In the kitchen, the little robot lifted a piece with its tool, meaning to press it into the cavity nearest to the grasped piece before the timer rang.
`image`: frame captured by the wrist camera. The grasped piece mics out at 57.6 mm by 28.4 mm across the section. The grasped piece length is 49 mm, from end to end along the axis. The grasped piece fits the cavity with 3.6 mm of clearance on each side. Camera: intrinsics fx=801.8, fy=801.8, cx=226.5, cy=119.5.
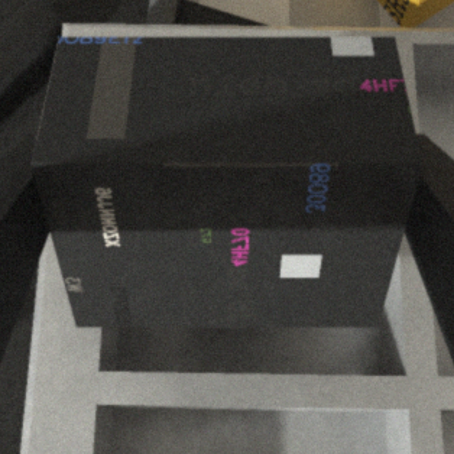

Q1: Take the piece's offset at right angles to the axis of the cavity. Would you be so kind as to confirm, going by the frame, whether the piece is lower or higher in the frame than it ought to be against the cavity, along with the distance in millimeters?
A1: Higher, 2 mm
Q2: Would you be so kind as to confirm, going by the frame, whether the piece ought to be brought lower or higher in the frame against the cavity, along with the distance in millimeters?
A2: Lower, 2 mm
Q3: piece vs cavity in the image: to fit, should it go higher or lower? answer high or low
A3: low
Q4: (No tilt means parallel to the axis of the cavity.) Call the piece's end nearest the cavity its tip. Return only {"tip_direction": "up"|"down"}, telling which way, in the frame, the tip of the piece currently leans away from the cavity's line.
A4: {"tip_direction": "down"}
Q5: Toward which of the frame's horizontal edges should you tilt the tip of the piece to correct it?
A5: Toward the top edge
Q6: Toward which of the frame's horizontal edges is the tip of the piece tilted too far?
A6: Toward the bottom edge
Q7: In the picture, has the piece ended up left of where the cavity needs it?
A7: Yes
